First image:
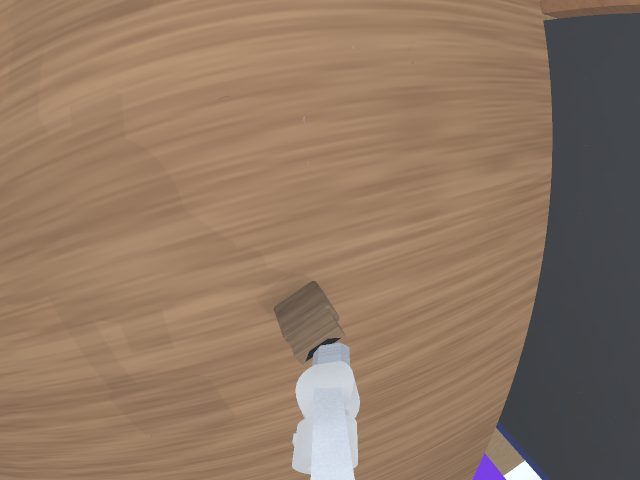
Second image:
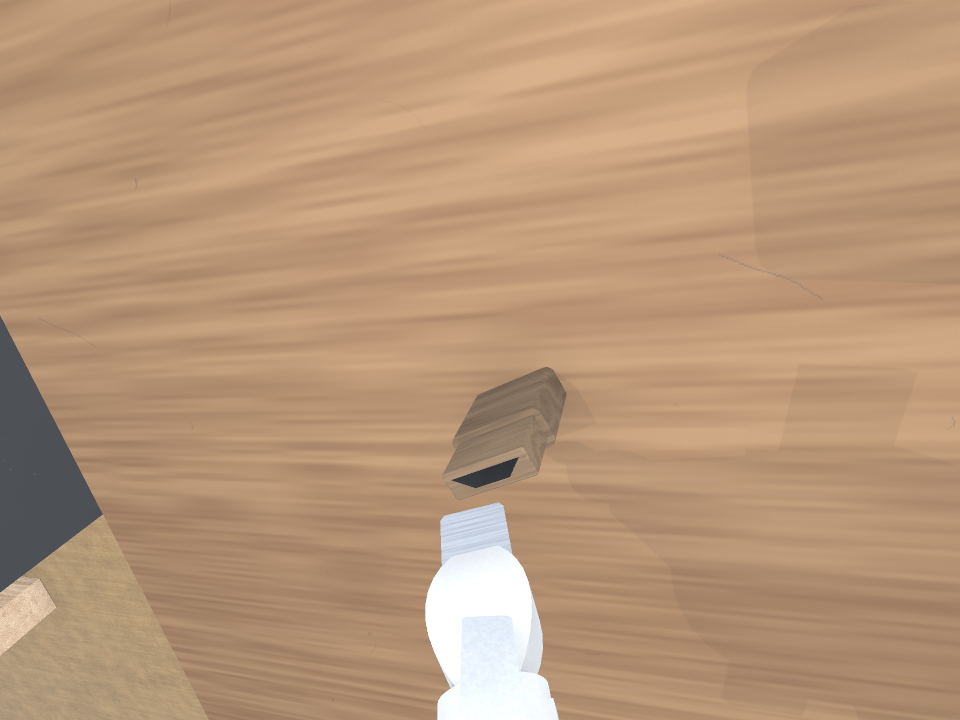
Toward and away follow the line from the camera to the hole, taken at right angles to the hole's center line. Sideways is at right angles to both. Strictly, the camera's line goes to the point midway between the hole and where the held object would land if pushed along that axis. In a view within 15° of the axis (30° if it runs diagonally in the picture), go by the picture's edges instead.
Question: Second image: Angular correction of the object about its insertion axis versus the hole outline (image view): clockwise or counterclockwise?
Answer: counterclockwise

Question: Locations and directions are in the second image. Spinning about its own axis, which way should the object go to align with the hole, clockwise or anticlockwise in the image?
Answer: It should go anticlockwise.

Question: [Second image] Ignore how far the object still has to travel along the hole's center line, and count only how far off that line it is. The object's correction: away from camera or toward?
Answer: Toward the camera.

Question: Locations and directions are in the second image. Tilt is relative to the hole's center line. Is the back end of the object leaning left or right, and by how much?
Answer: Right, 20°

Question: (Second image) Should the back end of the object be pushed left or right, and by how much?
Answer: Left, 20°

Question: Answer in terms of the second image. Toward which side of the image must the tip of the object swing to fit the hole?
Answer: Right
